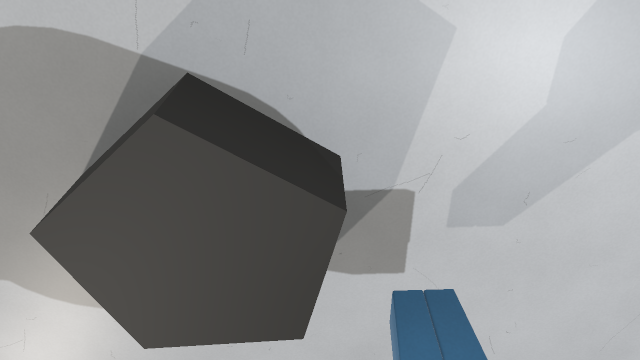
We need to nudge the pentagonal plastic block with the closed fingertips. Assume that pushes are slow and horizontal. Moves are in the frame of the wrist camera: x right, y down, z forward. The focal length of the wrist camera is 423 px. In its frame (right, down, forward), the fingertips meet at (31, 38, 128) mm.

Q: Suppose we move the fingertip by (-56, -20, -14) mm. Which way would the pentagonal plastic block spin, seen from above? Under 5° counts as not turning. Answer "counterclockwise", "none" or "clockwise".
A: none

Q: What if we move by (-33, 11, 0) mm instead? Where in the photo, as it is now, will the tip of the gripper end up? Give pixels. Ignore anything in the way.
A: (310, 343)

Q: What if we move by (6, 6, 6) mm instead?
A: (435, 319)

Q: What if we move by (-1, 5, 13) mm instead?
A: (409, 309)
